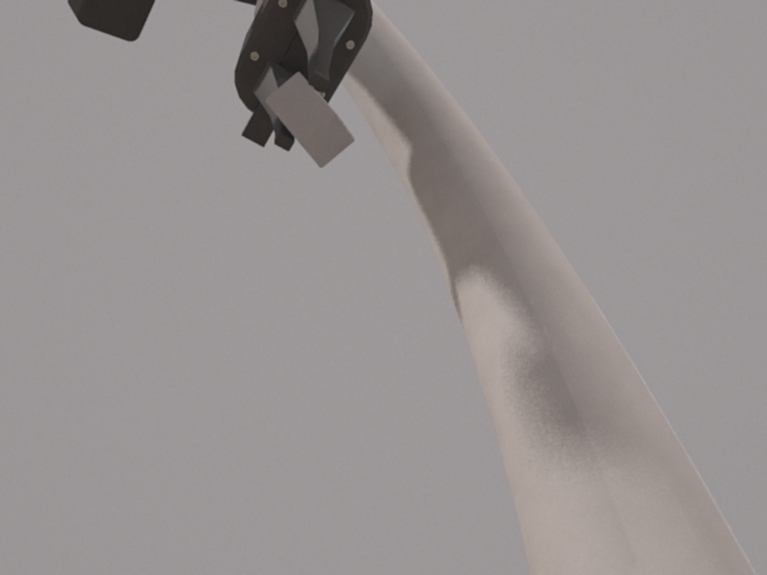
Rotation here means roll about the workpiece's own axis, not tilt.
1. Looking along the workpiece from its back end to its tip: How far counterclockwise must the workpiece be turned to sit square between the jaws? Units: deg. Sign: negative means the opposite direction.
-26
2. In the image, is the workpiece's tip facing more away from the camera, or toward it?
Toward
